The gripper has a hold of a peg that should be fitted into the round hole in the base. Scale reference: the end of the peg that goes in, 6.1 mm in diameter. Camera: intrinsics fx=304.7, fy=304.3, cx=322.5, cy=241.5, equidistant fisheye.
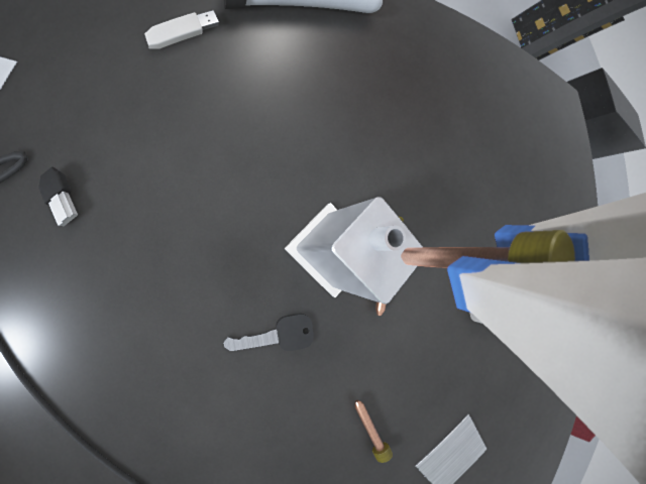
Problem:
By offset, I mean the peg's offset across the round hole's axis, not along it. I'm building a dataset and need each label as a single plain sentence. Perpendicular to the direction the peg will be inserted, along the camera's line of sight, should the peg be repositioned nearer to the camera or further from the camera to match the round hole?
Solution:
It should be repositioned nearer to the camera.
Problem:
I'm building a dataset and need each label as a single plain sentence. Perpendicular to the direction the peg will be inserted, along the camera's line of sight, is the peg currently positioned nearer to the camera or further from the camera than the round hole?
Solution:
It is positioned further from the camera.
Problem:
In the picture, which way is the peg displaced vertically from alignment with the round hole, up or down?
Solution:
Down
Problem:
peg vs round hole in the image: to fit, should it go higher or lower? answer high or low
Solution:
high
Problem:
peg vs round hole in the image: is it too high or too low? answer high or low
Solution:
low
